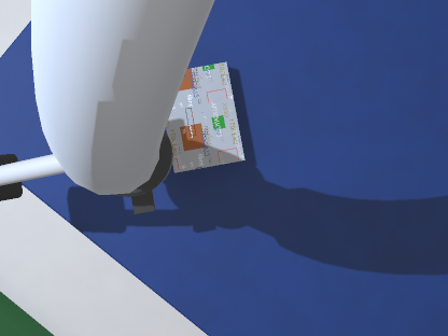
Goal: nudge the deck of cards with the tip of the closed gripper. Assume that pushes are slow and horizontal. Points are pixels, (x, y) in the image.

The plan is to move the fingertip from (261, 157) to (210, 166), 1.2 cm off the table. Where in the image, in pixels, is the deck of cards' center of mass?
(200, 118)

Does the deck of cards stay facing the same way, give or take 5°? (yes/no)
no
